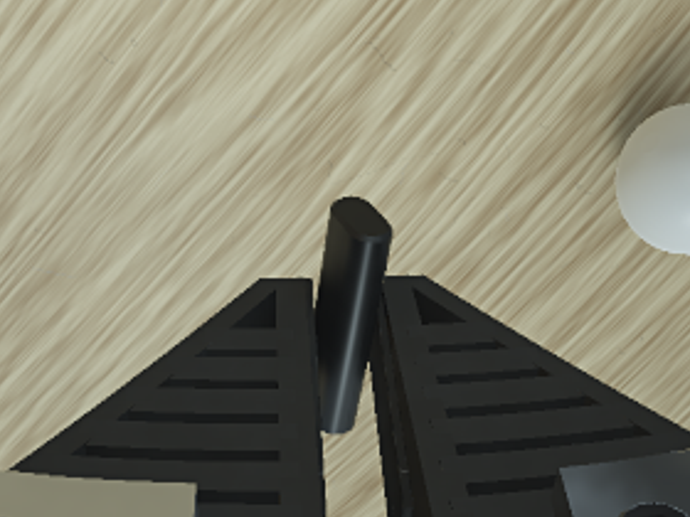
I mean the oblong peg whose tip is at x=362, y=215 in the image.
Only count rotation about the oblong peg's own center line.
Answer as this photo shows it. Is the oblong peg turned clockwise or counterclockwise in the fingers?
counterclockwise
